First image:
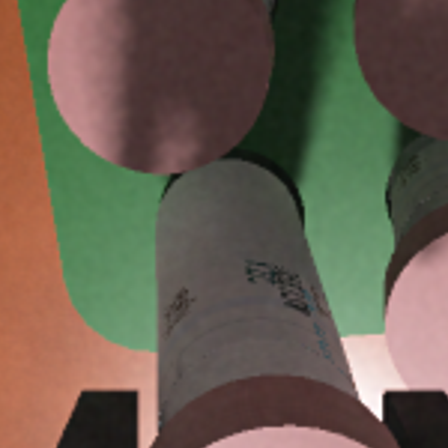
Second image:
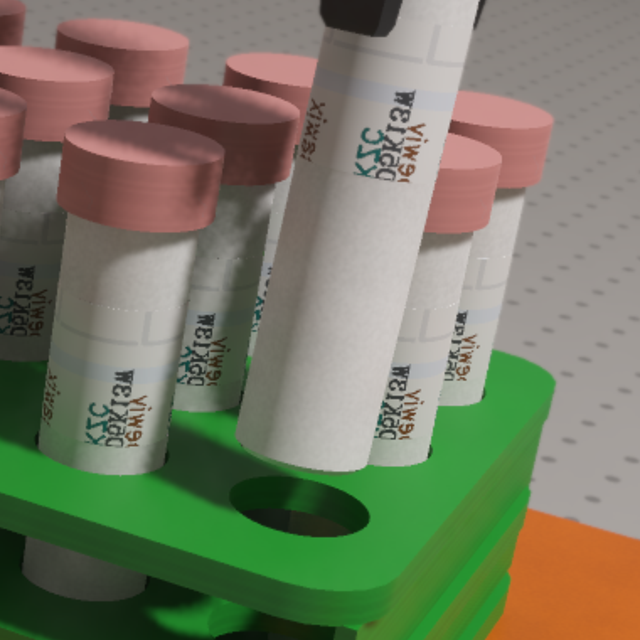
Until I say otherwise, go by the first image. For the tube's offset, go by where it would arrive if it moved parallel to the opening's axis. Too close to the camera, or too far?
Too close.

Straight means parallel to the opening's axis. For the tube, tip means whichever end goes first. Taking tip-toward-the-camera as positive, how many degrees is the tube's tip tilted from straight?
-1.9 degrees

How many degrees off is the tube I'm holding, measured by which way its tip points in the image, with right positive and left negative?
-7.1°

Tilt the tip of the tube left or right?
Right

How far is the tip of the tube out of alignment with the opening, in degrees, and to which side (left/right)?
7.1 degrees, left
